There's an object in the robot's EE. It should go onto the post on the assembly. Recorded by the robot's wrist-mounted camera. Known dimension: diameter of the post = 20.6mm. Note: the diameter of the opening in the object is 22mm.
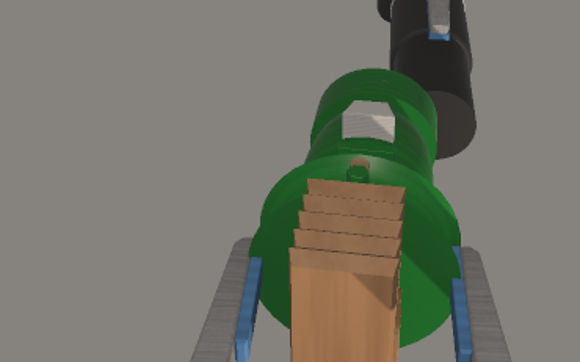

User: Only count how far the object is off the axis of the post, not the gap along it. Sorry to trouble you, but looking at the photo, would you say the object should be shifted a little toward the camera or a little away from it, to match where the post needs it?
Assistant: away
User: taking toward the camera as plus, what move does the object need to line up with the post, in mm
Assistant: -4.9 mm
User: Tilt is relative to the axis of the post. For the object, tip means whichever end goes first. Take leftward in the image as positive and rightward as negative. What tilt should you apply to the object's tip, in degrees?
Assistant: 3°
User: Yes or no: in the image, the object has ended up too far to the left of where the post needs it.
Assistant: Yes
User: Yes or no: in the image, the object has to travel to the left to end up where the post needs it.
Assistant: No
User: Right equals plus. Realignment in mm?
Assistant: 14.0 mm
